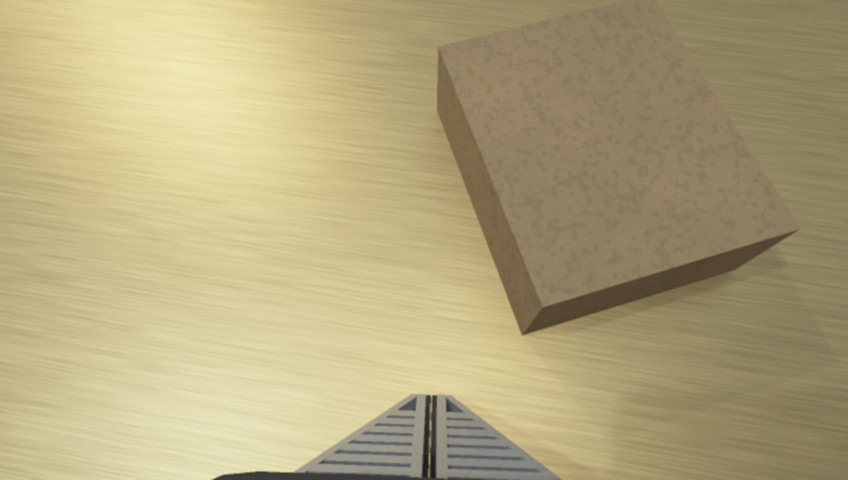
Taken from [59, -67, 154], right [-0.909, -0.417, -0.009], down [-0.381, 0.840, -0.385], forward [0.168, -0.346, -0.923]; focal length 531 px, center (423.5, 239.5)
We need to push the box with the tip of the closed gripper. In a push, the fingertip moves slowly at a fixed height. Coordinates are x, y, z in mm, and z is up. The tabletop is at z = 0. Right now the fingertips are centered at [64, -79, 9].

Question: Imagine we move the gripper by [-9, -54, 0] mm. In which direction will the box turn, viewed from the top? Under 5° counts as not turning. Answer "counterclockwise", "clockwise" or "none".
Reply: counterclockwise

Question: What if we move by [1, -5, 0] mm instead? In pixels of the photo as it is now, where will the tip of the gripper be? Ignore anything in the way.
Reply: [433, 387]
